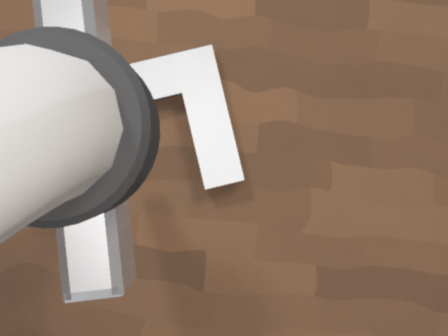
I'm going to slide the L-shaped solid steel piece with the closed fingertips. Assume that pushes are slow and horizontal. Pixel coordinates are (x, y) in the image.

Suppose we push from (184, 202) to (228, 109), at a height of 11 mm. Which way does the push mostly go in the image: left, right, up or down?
up

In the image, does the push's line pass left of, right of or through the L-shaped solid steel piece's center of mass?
Right of it

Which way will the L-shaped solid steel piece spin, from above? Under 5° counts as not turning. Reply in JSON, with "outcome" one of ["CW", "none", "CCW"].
{"outcome": "CCW"}
